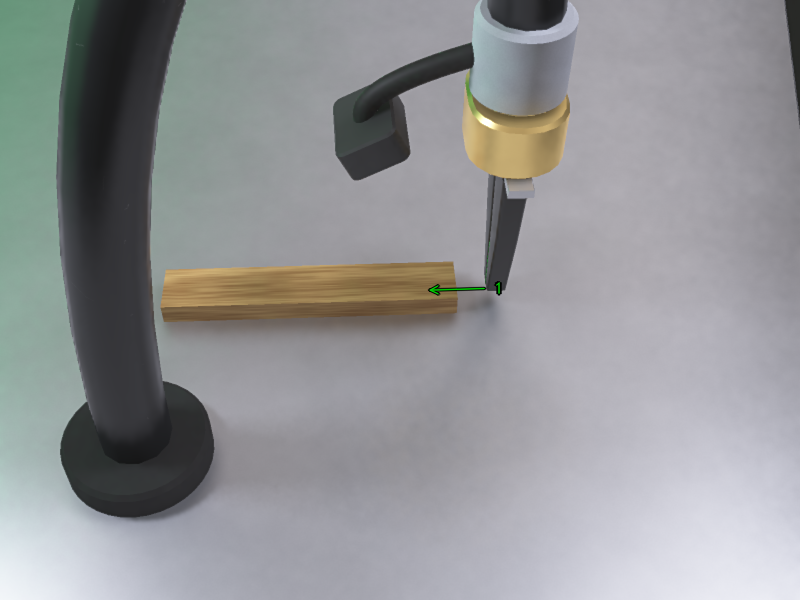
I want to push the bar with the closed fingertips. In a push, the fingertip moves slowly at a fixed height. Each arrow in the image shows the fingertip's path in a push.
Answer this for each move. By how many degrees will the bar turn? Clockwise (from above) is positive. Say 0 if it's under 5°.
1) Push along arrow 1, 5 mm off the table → 0
